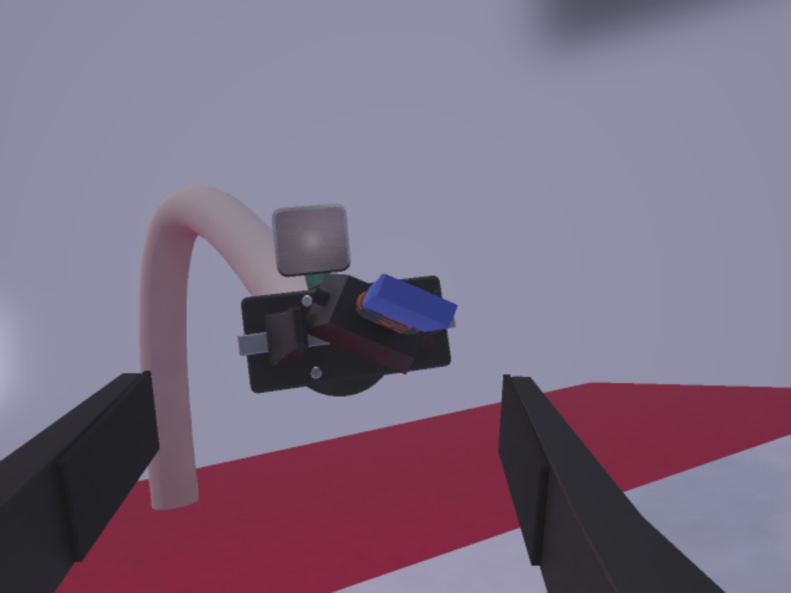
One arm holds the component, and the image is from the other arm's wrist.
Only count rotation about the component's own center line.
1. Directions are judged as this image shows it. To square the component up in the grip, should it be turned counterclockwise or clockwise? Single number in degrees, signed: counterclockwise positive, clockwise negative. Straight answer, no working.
30
